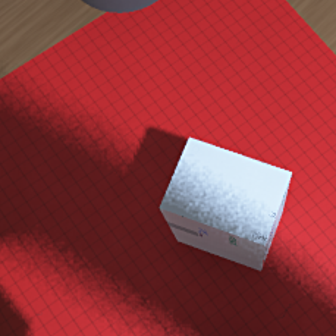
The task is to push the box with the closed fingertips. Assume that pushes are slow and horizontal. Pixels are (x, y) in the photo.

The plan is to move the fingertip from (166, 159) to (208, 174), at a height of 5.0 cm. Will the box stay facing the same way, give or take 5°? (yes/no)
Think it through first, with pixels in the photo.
In the photo, it goes mostly right.
The center of mass is at (228, 210).
The push's line passes above the center of mass.
Pushing right, above the center of mass, turns it clockwise.
Answer: no
